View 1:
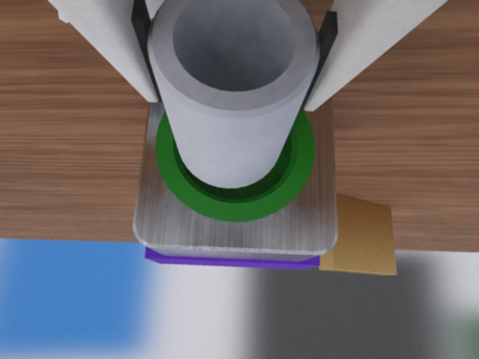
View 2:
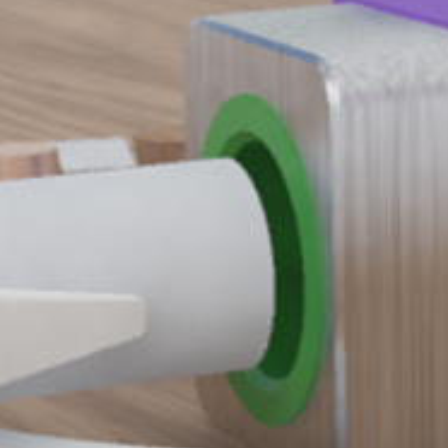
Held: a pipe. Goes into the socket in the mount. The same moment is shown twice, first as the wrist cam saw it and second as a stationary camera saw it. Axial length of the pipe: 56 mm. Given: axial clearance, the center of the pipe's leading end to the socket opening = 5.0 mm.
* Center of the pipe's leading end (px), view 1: (229, 138)
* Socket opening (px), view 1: (235, 142)
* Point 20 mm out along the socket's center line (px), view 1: (238, 119)
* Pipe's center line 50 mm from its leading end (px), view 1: (234, 54)
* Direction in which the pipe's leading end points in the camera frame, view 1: [-0.05, 0.30, 0.95]
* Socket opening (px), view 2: (254, 261)
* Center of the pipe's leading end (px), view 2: (234, 264)
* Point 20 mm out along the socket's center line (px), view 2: (155, 273)
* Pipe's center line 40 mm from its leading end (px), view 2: (31, 288)
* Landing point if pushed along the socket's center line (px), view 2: (259, 261)
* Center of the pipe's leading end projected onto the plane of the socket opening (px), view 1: (229, 143)

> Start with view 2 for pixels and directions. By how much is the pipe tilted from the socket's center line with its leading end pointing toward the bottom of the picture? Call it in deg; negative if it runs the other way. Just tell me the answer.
0.0

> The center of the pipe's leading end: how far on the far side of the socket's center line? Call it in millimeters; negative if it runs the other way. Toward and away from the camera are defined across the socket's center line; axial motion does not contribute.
-2.5

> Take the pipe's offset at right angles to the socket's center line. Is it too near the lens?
Yes
